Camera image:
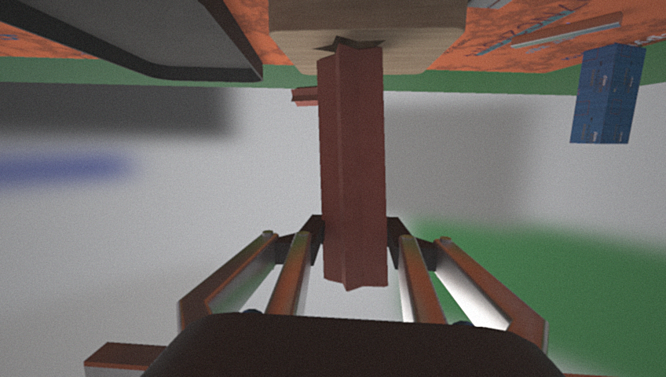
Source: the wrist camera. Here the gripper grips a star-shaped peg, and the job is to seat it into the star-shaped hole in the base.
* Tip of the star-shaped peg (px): [351, 56]
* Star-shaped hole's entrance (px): [351, 48]
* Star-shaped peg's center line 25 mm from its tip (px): [352, 105]
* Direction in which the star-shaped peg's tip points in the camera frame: [-0.03, -1.00, -0.04]
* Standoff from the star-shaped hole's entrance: 4.0 mm
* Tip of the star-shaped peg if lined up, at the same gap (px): [351, 56]
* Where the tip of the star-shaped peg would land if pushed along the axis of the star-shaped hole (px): [351, 47]
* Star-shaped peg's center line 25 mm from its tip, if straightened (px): [350, 107]

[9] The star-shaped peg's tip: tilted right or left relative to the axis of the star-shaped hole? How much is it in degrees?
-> 3° left

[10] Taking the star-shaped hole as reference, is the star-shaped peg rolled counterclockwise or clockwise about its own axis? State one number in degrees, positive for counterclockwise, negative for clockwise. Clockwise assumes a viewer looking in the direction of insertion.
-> 0

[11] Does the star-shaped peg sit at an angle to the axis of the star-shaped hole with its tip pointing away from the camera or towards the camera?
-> Away

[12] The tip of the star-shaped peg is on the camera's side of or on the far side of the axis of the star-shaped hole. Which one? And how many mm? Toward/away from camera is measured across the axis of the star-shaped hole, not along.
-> 1.1 mm to the camera's side

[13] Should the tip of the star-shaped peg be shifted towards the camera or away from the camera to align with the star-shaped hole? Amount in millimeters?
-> 1.1 mm away
